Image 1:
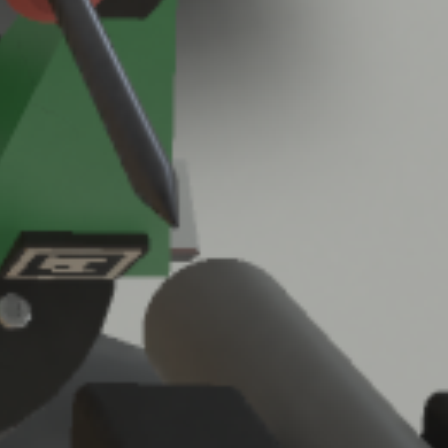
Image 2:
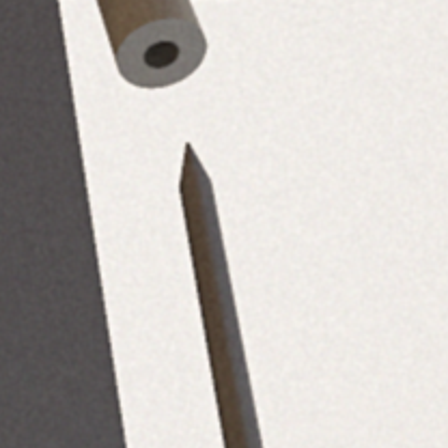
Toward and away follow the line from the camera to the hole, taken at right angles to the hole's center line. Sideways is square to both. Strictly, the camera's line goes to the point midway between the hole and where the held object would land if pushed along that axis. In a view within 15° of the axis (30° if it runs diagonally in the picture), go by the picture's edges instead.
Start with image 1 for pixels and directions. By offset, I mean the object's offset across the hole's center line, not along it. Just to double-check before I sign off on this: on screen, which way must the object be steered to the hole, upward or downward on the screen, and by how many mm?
Downward, 3 mm

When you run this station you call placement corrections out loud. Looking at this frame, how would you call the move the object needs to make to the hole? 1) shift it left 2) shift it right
1

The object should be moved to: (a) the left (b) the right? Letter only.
a

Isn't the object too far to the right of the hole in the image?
Yes

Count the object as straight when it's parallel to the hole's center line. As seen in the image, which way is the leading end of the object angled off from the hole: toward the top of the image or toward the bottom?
bottom

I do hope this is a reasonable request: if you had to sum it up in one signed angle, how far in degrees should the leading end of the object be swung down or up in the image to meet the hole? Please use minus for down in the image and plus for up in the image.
+16°
